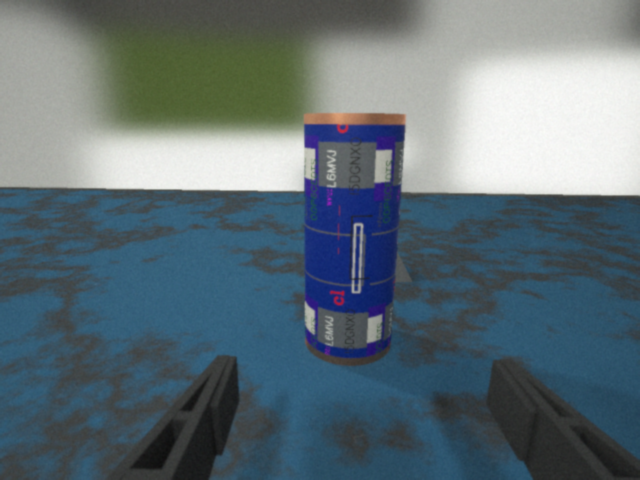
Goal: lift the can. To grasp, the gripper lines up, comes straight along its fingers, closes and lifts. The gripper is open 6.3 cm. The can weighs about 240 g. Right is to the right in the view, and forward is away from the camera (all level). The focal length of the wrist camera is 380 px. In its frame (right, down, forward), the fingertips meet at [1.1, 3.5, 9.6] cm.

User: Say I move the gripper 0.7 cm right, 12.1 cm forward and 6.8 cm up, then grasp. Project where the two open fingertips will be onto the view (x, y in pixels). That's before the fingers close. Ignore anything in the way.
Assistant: [294, 112] and [419, 113]

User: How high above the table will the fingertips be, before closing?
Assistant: 13.5 cm

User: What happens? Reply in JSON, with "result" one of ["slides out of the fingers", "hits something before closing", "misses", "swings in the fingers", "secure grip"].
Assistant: {"result": "secure grip"}

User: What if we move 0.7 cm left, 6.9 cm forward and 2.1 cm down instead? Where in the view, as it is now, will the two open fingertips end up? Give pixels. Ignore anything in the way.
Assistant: [257, 318] and [399, 319]

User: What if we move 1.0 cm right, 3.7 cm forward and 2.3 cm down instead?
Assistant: [290, 366] and [464, 369]

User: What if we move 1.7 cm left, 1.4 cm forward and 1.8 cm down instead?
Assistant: [195, 398] and [403, 401]
